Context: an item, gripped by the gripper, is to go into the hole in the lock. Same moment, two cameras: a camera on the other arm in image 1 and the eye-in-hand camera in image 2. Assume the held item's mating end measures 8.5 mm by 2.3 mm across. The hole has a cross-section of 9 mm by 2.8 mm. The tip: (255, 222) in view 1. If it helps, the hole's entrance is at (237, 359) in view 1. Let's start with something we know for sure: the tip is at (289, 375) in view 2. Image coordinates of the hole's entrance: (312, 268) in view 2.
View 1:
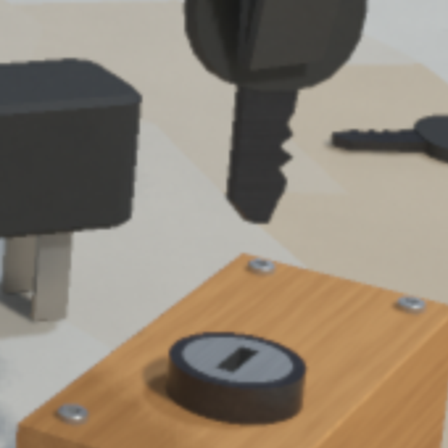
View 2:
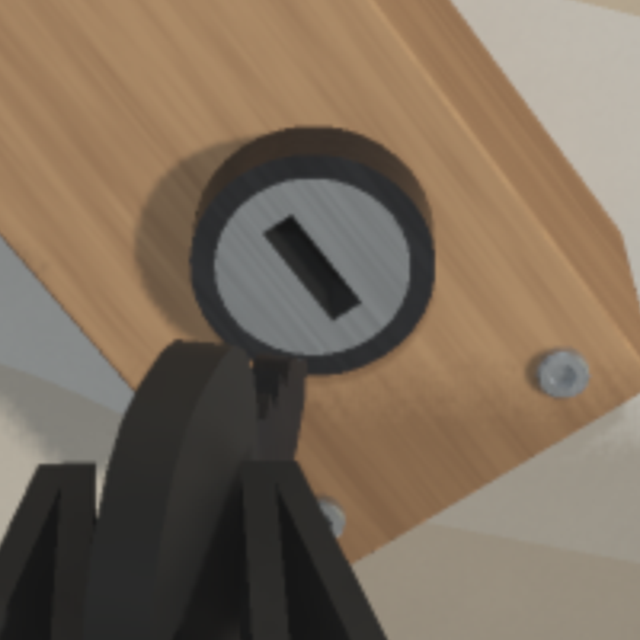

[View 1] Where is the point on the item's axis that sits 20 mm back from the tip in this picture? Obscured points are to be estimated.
(269, 76)
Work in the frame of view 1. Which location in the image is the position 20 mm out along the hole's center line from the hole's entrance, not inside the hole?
(250, 225)
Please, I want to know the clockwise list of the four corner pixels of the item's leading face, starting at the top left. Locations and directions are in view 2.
(272, 356), (306, 359), (305, 395), (271, 391)
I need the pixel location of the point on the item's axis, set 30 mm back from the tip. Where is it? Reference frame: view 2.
(183, 583)
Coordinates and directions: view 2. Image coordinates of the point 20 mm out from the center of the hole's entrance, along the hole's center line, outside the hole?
(307, 398)
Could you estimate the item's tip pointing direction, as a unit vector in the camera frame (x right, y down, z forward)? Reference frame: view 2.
[0.22, -0.34, 0.92]
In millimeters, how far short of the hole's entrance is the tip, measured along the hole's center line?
20 mm
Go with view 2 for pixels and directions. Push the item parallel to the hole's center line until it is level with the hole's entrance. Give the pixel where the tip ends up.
(296, 248)
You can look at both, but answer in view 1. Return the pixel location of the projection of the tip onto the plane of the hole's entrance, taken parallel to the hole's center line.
(242, 354)
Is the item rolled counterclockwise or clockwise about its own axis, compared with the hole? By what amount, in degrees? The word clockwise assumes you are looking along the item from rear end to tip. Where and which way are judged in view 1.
clockwise, 37.1°
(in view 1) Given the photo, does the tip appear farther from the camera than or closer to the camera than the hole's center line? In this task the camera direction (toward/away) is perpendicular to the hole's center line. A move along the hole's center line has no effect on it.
farther
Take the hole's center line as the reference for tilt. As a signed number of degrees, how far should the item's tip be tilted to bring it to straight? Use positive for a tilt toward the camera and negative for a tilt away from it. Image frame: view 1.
-11.2°
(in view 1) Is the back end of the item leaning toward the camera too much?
No
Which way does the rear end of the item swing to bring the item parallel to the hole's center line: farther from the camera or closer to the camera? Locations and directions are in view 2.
farther
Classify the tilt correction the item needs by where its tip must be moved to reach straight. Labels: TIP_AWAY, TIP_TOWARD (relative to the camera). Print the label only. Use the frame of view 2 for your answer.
TIP_TOWARD
